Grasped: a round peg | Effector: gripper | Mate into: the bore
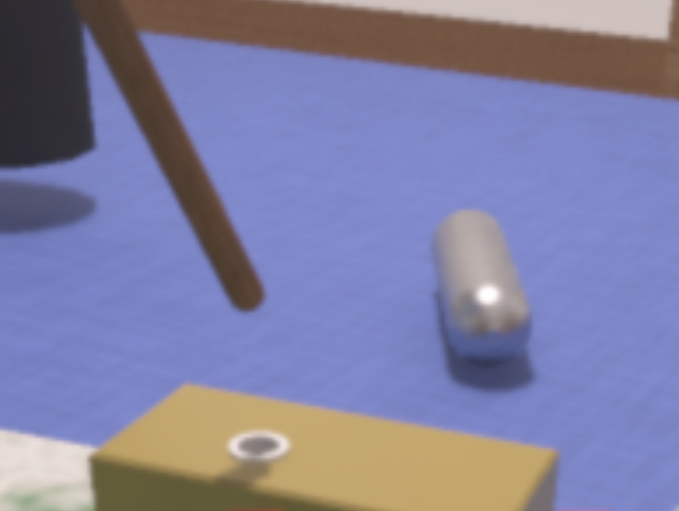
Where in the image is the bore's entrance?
(258, 445)
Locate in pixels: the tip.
(254, 308)
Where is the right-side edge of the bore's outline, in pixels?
(279, 444)
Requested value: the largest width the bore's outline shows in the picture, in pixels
43
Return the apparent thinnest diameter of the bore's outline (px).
18
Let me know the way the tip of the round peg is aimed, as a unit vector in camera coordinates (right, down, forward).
[0.34, 0.69, 0.64]
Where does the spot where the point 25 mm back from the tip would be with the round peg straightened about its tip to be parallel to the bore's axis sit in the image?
(247, 178)
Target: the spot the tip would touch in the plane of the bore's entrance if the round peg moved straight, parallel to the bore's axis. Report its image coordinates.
(260, 441)
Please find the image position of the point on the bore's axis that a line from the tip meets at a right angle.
(251, 311)
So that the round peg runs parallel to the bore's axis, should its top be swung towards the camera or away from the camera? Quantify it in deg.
8 deg away
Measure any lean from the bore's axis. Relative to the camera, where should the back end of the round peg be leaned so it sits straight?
Away from the camera
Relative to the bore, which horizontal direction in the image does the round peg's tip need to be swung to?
Left
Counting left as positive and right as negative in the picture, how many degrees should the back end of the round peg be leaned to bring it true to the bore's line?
-22°
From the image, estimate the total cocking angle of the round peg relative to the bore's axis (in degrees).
23
